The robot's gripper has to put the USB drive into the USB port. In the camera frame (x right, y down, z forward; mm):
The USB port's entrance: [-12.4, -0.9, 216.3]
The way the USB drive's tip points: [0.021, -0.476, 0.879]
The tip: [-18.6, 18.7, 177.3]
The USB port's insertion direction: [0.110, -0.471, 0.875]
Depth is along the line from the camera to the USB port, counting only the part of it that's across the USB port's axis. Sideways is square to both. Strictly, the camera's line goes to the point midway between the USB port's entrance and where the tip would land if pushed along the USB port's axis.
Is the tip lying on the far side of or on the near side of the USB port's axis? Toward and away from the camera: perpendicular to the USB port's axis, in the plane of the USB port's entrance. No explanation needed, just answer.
Near side

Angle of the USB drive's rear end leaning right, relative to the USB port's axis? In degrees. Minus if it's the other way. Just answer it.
5

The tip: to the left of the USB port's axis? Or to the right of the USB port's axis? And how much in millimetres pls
2 mm left
